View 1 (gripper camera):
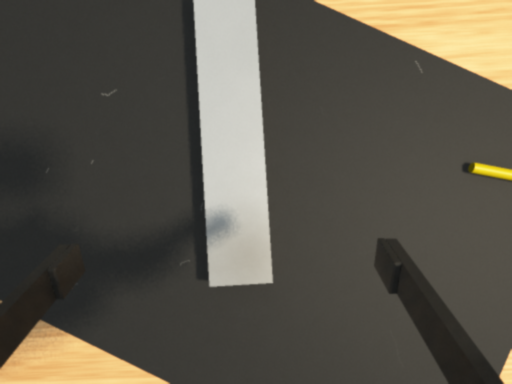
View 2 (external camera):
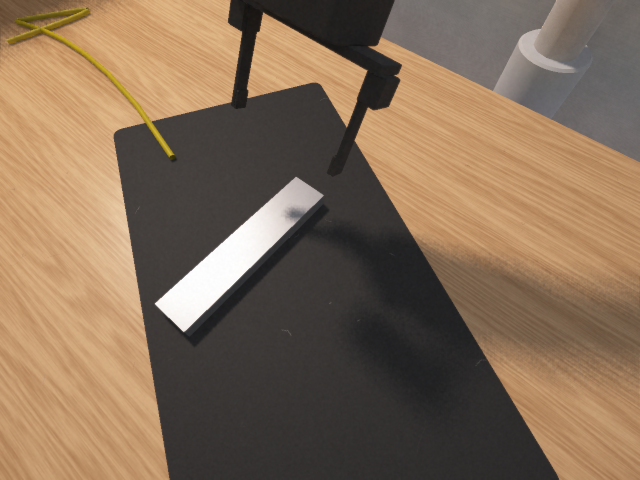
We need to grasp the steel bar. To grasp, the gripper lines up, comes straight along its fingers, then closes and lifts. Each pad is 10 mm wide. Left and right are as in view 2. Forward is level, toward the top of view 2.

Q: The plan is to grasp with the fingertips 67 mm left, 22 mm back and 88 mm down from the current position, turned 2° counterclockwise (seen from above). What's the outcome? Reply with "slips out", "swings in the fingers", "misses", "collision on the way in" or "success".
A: collision on the way in
